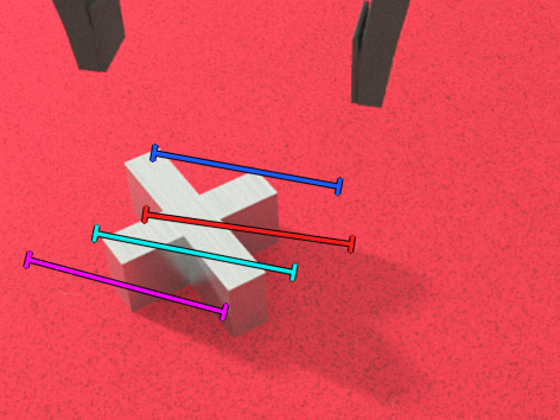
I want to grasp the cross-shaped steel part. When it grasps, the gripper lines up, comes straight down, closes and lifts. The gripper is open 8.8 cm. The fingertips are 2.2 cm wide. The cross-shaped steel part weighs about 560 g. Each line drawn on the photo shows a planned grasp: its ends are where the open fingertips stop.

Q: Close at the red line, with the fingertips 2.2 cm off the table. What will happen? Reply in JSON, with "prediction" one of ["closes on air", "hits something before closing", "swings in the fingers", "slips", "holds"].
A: {"prediction": "hits something before closing"}
